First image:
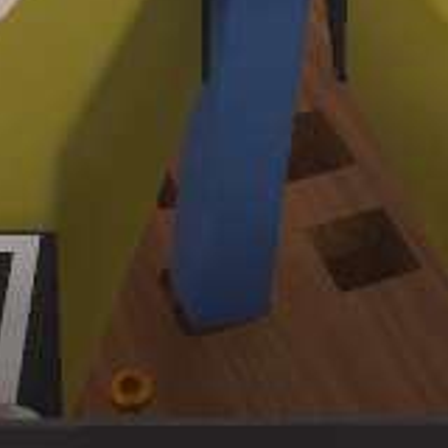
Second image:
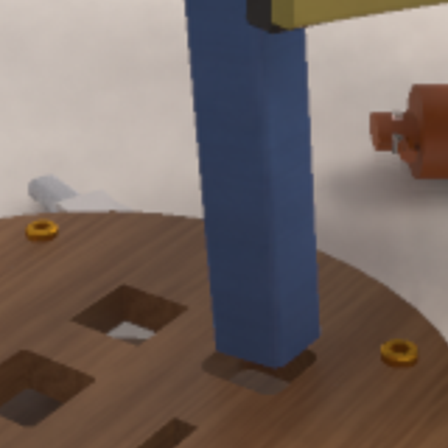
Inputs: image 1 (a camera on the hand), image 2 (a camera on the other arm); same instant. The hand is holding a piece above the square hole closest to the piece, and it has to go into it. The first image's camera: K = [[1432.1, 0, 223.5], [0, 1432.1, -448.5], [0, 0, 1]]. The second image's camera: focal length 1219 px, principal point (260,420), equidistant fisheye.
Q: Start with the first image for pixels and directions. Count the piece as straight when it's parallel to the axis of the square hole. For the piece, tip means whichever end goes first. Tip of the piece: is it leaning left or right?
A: Left.
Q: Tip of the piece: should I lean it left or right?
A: Right.
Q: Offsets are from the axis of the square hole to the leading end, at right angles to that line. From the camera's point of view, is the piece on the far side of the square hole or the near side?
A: The near side
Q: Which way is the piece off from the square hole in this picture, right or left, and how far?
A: Right, 0.6 mm
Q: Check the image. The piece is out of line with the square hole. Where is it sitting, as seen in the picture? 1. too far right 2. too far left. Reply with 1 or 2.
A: 1
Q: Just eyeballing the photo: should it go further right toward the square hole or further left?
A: It should go further left.
